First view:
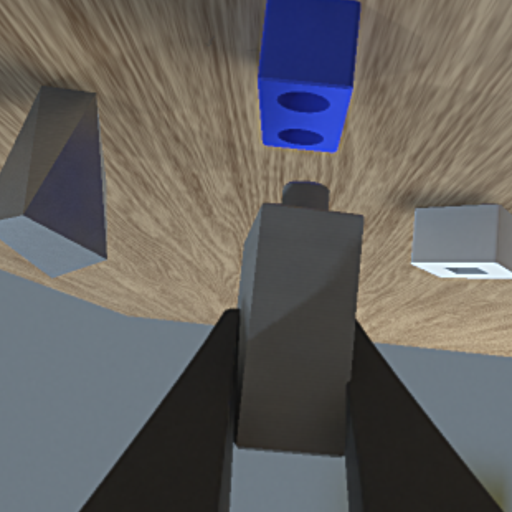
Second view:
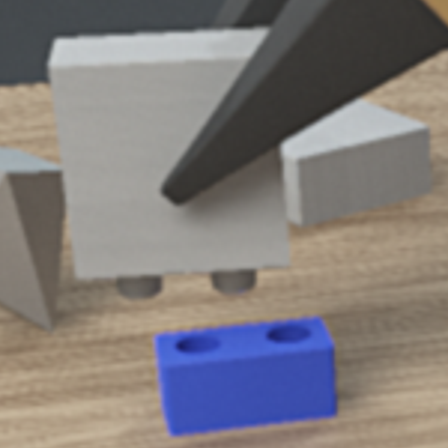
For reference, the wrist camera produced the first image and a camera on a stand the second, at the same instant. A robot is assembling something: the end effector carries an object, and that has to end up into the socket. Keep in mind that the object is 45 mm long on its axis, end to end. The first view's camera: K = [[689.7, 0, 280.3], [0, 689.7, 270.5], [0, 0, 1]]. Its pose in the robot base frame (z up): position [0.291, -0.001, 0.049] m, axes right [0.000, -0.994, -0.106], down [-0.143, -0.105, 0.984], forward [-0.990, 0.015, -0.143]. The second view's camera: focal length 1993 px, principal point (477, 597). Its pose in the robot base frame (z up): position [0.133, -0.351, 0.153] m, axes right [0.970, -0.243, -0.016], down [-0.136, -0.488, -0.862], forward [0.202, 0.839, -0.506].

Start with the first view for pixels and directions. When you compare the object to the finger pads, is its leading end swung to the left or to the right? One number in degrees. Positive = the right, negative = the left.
6
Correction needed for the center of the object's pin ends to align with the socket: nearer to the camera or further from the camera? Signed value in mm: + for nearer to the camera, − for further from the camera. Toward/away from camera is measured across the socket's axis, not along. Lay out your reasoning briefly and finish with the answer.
The first view: leading end at (299, 197), socket at (301, 121)
The second view: leading end at (187, 289), socket at (243, 339)
Let g be the gap along the axis, d the offset away from the first view's camera, and s the offset to the right in the first view
s ≈ 1.0 mm
In the first view it looks 14.1 mm out along the axis: 0.94 g + 0.35 d = 14.1
In the second view it looks -9.5 mm across the axis (right is positive): -0.99 d + 0.11 s = -9.5
Solving: g = 11.4 mm, d = 9.7 mm
Answer: 9.7
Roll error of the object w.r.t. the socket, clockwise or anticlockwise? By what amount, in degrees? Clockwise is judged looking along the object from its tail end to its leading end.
Clockwise, 7 degrees
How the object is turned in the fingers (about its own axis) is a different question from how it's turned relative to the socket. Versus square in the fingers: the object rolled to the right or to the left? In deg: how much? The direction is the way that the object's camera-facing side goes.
Right, 7 degrees
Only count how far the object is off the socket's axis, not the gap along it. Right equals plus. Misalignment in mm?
1.0 mm
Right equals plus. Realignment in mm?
-1.0 mm
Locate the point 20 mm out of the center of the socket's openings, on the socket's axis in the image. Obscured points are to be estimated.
(290, 230)
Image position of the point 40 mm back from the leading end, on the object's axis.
(278, 410)
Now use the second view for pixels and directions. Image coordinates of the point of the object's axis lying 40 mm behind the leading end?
(166, 75)
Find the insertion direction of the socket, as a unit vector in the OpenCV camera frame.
[0.02, 0.86, 0.51]
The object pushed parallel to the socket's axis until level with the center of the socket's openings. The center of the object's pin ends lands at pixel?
(193, 347)
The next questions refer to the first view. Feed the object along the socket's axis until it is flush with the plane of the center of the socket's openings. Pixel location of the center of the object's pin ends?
(305, 139)
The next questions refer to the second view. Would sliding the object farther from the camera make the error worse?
No
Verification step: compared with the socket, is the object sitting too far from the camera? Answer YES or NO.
NO
